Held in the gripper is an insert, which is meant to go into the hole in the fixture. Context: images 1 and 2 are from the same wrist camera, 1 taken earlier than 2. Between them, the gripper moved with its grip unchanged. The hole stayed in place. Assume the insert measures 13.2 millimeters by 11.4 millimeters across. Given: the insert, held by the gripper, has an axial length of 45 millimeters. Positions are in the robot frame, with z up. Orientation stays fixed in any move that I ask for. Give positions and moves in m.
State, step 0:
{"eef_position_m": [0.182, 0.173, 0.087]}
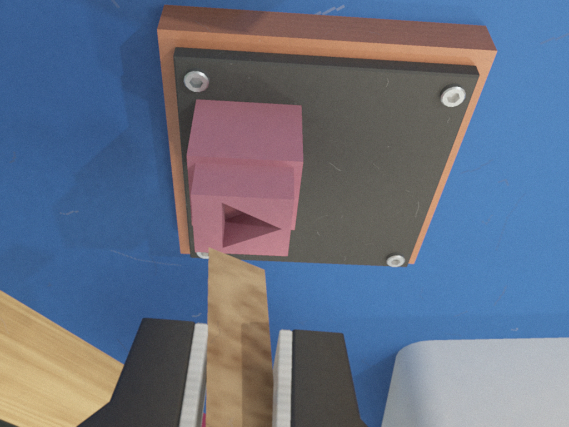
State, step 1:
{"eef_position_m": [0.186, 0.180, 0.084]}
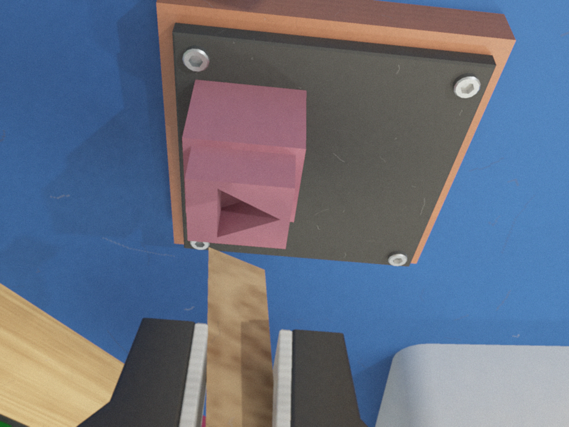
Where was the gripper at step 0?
[0.182, 0.173, 0.087]

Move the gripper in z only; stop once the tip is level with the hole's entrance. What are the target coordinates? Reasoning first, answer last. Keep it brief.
Now at [0.186, 0.180, 0.084]
Move by [0.000, 0.000, -0.015]
x: 0.186 + 0.000 = 0.186
y: 0.180 + 0.000 = 0.180
z: 0.084 - 0.015 = 0.069
So: [0.186, 0.180, 0.069]

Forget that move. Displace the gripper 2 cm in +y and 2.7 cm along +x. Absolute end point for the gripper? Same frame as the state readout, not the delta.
[0.213, 0.200, 0.084]
